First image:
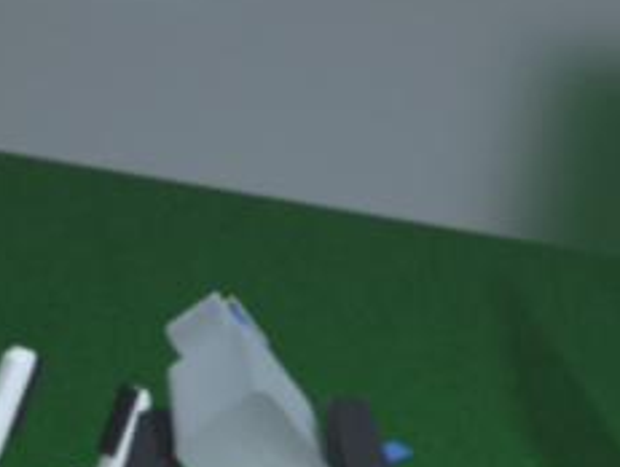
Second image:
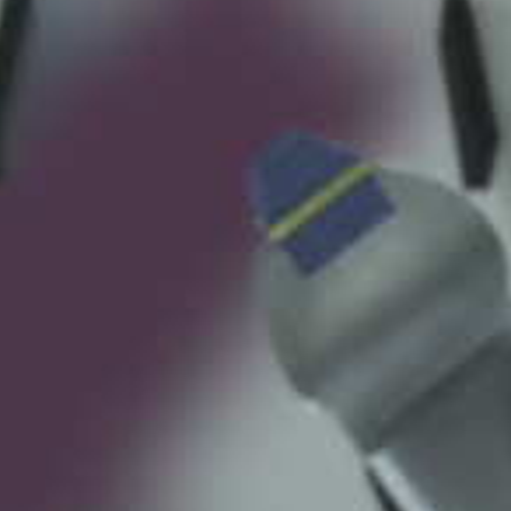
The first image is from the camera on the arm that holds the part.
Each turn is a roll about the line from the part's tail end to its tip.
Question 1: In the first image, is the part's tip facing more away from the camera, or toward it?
Away

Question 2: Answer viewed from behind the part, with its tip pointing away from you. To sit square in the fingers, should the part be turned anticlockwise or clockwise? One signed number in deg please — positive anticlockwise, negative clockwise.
-31

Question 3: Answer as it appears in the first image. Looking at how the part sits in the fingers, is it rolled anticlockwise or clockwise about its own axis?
Anticlockwise

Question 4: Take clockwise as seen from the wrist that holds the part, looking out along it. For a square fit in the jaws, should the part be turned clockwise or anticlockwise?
Clockwise

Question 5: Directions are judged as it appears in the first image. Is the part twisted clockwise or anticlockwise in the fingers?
Anticlockwise
